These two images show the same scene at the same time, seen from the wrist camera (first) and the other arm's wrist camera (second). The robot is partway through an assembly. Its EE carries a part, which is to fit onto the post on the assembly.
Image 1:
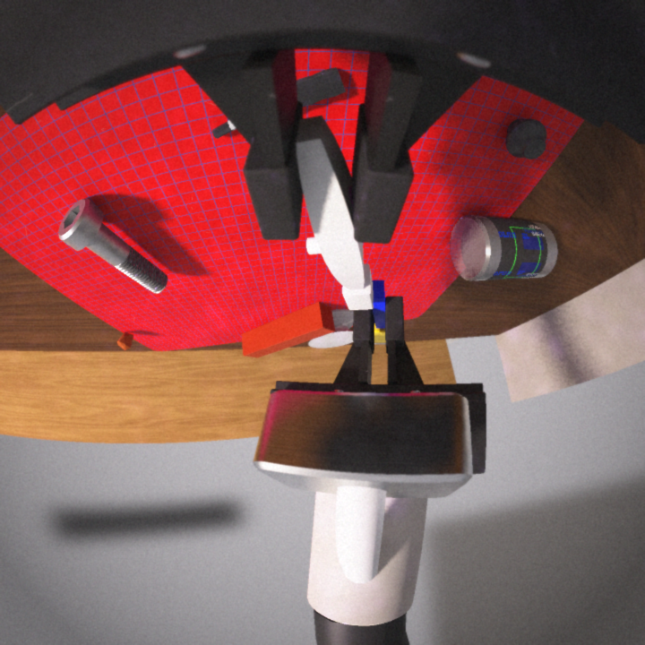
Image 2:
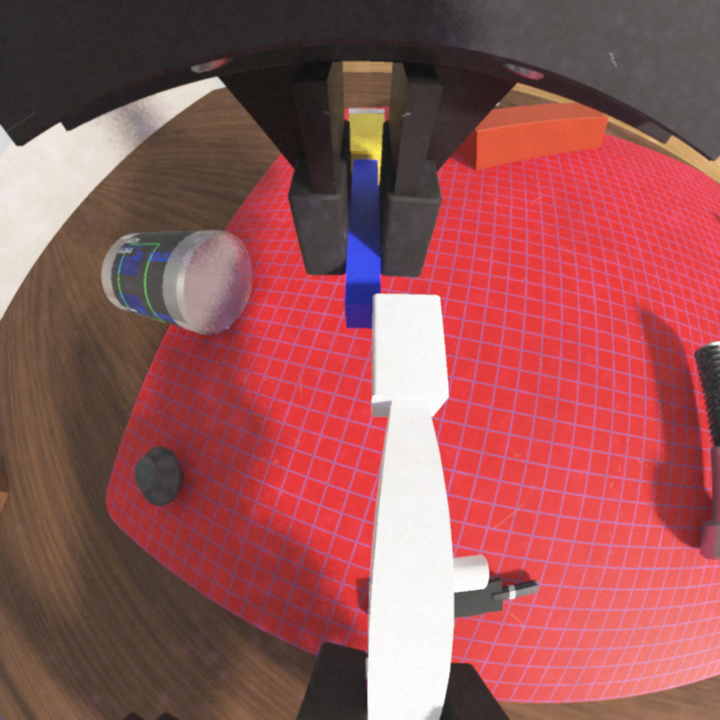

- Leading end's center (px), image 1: (361, 295)
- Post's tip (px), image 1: (377, 289)
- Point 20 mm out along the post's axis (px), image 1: (374, 268)
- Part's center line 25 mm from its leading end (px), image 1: (353, 270)
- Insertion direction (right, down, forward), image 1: [0.23, 0.30, 0.93]
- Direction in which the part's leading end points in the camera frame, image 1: [0.23, 0.30, 0.93]
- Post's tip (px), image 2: (362, 317)
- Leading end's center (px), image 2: (403, 314)
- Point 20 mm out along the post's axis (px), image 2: (360, 419)
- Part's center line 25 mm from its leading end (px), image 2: (406, 454)
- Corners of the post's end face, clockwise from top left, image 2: (344, 303), (381, 304), (378, 328), (346, 328)
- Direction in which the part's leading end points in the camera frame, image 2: [0.02, -0.92, 0.39]
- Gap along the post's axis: 1.5 mm
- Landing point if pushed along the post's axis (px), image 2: (402, 307)
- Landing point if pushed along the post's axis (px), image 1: (361, 297)
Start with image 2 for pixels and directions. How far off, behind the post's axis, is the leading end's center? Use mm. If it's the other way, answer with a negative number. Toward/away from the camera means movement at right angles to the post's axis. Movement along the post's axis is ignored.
-3.3
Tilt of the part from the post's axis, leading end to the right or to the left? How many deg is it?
0 degrees
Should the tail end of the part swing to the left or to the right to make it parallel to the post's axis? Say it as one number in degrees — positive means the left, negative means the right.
0
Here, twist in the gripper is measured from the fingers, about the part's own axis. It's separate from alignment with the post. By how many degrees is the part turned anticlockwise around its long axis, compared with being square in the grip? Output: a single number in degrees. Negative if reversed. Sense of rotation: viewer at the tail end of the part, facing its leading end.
0
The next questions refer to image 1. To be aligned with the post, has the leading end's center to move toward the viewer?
No
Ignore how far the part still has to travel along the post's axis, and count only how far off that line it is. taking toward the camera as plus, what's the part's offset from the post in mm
+2.4 mm
